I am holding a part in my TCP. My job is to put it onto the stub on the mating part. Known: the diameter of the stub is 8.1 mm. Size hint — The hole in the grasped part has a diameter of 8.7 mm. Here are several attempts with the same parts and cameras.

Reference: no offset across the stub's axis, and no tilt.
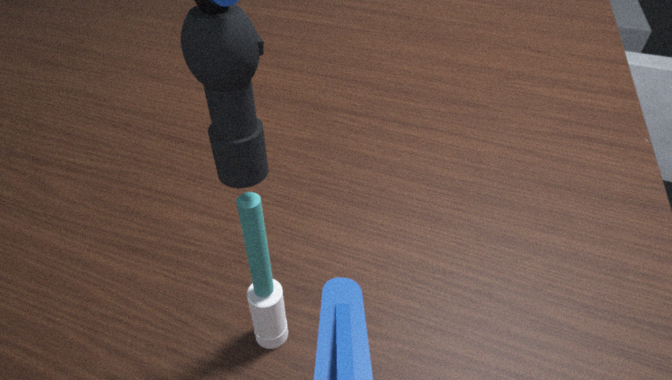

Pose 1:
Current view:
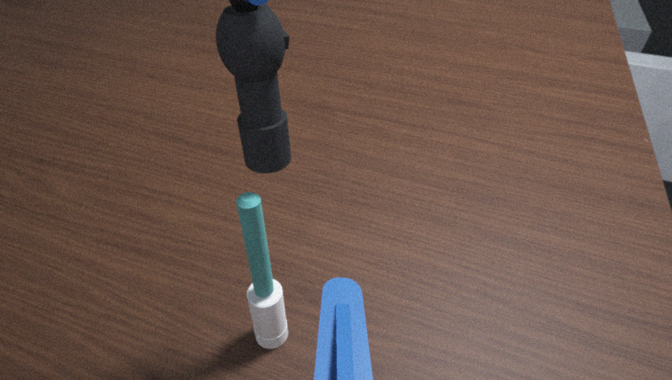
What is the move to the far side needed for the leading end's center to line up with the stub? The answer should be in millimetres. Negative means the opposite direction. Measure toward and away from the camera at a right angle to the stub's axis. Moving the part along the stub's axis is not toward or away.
-10.0

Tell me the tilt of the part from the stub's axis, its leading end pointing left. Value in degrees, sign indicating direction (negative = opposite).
-1.0

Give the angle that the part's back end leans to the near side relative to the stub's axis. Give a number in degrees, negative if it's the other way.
-1.8

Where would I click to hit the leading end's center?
(268, 160)

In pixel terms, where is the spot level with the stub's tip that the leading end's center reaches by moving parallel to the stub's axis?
(270, 174)

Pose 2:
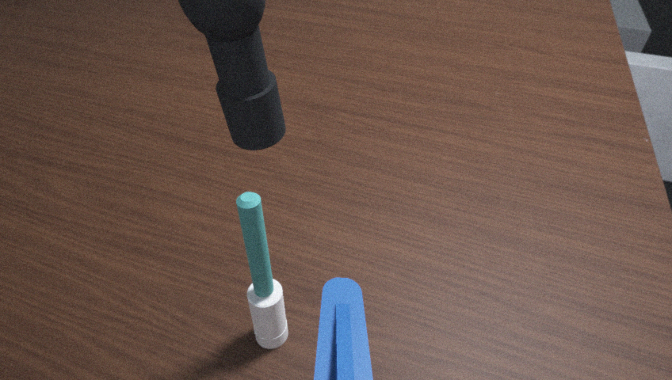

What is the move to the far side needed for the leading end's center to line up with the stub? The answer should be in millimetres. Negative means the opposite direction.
2.6

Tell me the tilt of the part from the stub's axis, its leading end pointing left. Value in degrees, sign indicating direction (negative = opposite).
-5.7

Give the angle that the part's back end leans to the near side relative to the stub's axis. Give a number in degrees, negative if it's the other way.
5.2

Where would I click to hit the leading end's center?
(258, 132)

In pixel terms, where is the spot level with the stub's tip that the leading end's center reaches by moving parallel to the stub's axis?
(267, 198)
